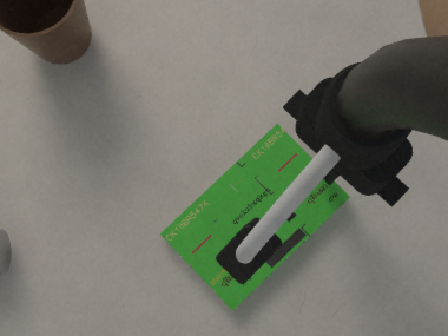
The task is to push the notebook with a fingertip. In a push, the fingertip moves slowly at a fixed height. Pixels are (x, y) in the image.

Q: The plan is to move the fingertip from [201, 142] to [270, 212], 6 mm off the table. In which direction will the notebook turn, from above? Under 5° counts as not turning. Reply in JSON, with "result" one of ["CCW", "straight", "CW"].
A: {"result": "CW"}
